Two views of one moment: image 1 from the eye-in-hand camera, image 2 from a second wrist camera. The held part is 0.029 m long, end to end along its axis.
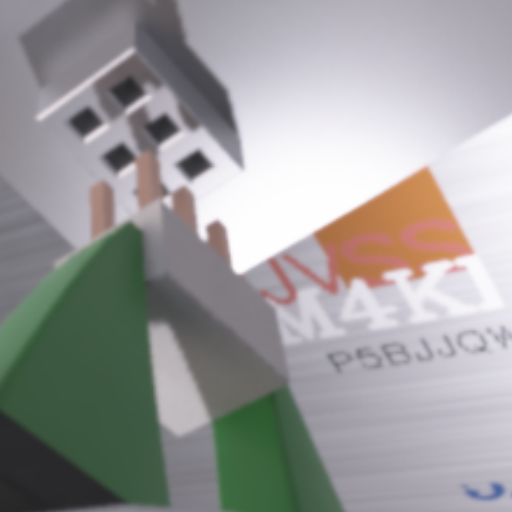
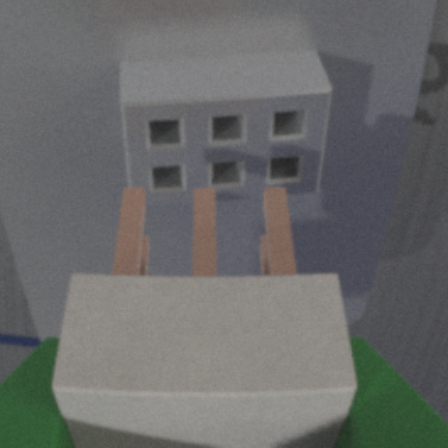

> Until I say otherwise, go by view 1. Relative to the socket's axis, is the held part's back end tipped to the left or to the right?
Right

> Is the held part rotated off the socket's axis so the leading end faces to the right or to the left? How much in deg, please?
Left, 3 deg

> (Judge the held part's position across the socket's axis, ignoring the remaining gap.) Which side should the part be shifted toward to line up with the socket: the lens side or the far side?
the lens side

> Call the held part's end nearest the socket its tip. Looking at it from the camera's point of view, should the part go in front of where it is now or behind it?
front

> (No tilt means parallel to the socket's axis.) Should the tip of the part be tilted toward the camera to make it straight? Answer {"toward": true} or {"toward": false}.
{"toward": false}
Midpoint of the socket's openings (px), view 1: (141, 145)
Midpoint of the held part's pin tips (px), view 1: (159, 207)
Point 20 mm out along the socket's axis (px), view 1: (140, 224)
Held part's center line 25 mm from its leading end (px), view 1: (171, 338)
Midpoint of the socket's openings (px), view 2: (227, 153)
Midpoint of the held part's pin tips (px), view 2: (204, 219)
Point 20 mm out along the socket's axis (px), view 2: (250, 272)
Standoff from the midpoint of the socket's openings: 11.4 mm
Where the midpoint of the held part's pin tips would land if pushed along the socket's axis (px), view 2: (195, 156)
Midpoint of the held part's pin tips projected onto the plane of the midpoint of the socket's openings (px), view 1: (158, 164)

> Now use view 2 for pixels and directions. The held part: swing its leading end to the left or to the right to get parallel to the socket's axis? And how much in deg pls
Left, 6 deg

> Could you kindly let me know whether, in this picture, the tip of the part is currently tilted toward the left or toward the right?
The tip is tilted toward the right.
